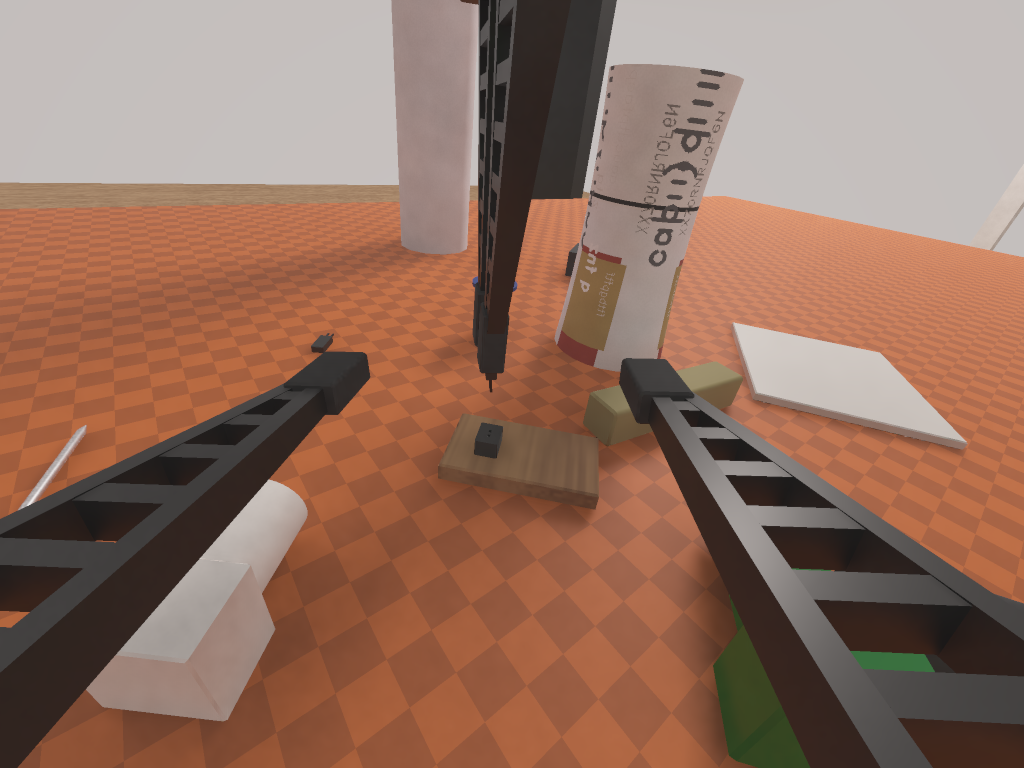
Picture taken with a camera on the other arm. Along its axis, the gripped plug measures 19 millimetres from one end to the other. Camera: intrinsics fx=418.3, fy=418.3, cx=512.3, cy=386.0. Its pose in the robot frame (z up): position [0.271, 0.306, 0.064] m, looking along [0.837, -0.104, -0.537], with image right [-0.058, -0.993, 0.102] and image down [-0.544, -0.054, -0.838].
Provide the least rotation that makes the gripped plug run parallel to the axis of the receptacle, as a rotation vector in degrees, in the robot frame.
[5, 0, 0]
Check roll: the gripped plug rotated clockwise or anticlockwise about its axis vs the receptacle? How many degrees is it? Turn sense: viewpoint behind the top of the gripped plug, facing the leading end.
Hard to tell from this view: probably between 9° clockwise and 31° anticlockwise. A closer look or another angle would help.
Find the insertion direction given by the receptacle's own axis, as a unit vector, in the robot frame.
[0.00, 0.00, -1.00]
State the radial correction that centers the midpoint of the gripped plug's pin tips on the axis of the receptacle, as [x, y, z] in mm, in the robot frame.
[-0.3, -1.0, 0.0]
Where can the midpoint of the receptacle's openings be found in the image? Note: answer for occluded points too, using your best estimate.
[489, 433]
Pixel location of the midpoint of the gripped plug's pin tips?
[490, 389]
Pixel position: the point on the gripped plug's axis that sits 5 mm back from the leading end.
[490, 377]
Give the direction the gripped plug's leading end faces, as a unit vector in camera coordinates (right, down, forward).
[-0.02, 0.84, 0.54]
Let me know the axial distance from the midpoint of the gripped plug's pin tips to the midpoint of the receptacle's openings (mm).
18.7 mm
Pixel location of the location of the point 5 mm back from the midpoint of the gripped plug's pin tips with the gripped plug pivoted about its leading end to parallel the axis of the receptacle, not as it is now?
[491, 377]
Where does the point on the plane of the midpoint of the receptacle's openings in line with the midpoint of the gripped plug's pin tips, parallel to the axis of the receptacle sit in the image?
[486, 432]
